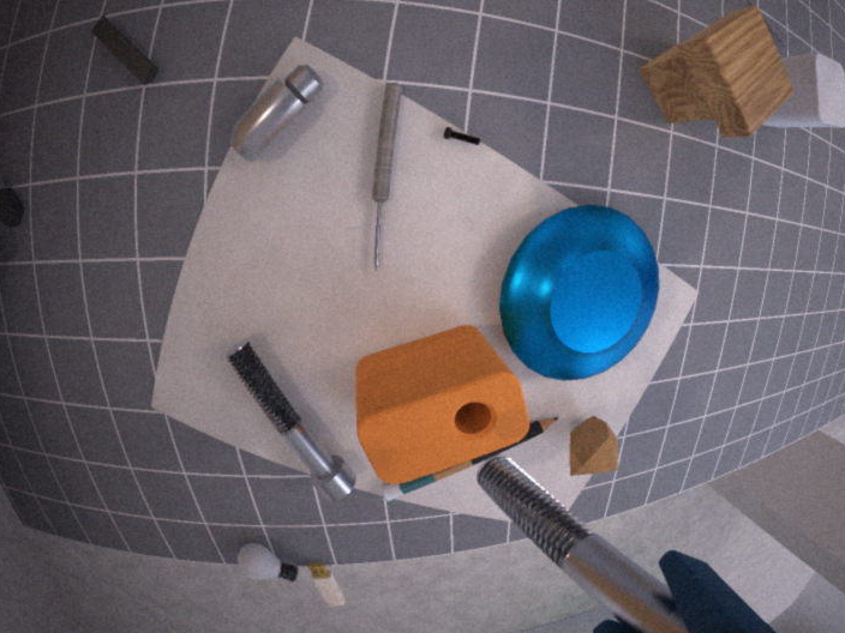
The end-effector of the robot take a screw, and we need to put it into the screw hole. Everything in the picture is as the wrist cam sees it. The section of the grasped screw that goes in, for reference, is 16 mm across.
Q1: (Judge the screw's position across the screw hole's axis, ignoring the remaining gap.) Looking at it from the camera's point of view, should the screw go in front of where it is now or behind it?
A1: front
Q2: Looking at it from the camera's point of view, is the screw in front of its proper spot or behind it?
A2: behind
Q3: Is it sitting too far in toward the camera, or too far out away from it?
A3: Too far out away from it
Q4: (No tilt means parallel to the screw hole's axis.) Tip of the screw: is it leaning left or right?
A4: Left.
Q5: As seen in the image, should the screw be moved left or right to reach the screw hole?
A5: Right
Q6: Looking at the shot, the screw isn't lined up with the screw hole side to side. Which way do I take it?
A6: Right
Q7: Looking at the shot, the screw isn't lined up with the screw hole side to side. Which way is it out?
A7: Left
